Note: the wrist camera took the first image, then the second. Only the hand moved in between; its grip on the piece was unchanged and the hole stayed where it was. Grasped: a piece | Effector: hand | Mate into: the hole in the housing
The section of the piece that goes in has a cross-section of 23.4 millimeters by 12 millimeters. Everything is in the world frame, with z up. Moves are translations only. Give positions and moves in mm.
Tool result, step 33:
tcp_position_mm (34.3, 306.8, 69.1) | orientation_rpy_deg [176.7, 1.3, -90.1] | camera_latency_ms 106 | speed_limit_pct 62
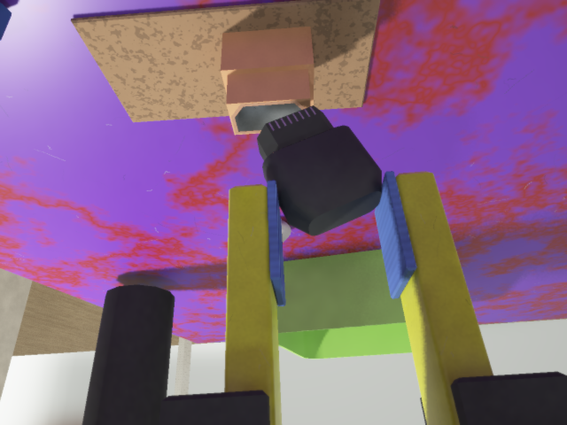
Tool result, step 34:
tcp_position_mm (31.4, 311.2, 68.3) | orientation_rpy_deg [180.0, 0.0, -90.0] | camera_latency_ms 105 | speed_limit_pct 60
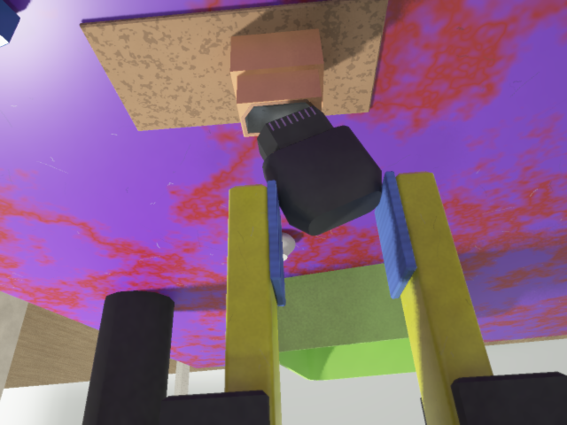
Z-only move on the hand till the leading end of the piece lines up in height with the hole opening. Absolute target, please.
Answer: (31.4, 311.2, 61.2)

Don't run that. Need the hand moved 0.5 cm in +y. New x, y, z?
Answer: (31.4, 316.2, 68.3)

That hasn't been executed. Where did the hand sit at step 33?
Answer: (34.3, 306.8, 69.1)

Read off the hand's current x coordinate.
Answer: 31.4
